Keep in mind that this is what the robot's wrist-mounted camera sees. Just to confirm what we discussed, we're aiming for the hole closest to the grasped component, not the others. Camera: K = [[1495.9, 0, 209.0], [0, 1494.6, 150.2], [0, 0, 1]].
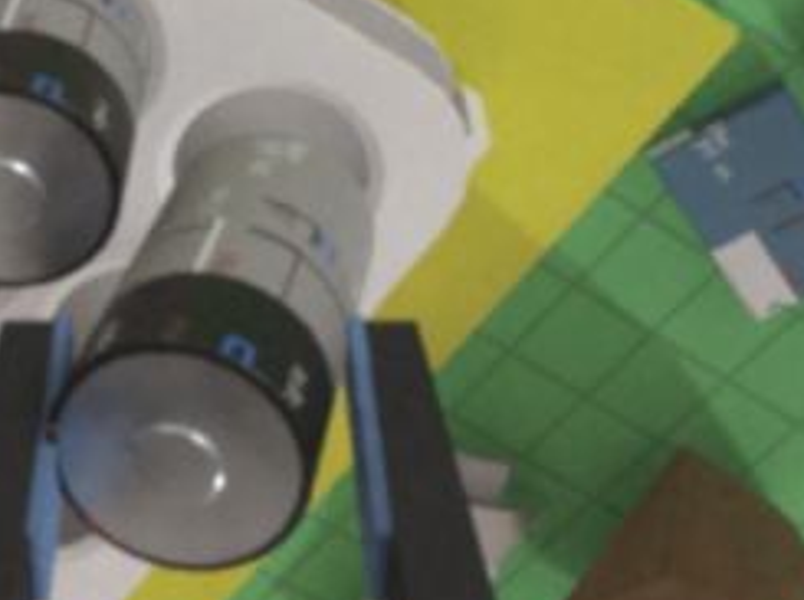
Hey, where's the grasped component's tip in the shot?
(270, 228)
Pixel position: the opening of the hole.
(270, 178)
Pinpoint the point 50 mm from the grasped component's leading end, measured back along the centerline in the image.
(176, 462)
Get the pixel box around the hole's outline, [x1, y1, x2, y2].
[172, 90, 369, 260]
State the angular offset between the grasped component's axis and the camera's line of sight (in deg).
28°
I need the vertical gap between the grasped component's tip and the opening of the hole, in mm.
15.7 mm
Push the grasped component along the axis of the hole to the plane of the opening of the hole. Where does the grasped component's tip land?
(271, 164)
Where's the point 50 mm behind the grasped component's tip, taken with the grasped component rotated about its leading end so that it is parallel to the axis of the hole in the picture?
(262, 513)
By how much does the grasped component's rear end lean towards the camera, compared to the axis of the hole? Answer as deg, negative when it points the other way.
6
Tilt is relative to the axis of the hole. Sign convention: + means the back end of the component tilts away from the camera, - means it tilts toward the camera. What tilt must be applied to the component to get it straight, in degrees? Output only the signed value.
+6
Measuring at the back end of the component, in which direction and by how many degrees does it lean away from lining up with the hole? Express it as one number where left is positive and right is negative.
+9°
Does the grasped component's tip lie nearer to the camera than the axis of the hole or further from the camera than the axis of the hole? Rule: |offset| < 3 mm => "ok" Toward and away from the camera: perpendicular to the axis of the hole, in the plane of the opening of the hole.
ok
